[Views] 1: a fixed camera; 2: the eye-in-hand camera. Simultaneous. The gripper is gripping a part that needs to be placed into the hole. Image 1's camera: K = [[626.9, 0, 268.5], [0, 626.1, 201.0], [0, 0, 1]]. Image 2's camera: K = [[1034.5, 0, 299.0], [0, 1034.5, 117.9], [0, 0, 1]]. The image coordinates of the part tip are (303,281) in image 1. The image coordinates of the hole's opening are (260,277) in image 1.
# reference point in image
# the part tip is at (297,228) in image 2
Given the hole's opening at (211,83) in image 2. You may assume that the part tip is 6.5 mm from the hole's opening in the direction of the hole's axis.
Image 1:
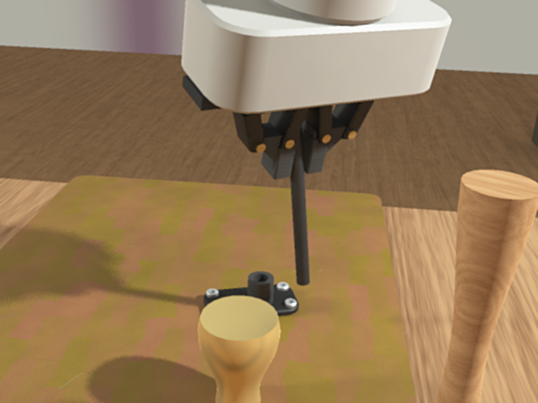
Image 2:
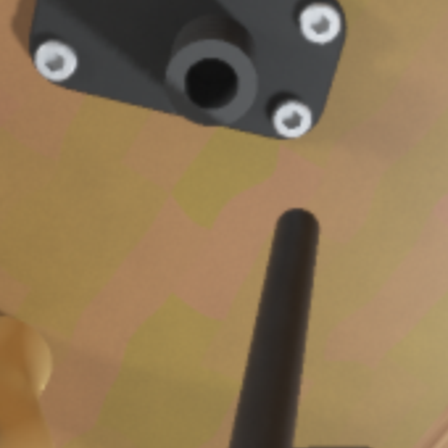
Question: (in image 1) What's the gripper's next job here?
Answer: Swing the part's back end 6 degrees right and 3 degrees away from the camera, pivoting on its tip. Move the part 24 mm left and 13 mm away from the camera. Then slide it straight in.
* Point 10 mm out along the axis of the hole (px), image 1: (261,262)
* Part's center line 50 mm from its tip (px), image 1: (298,200)
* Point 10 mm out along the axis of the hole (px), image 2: (208,105)
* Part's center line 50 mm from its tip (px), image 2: (266,416)
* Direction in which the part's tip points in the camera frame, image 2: [0.07, -0.35, 0.93]
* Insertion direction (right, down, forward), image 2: [-0.04, -0.36, 0.93]
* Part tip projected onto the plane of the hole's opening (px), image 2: (296,211)
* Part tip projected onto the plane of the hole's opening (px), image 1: (302,292)
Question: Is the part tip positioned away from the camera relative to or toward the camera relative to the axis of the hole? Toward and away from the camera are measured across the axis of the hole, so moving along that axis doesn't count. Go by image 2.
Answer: Away
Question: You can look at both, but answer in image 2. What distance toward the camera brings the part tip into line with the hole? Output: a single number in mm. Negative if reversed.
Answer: 23
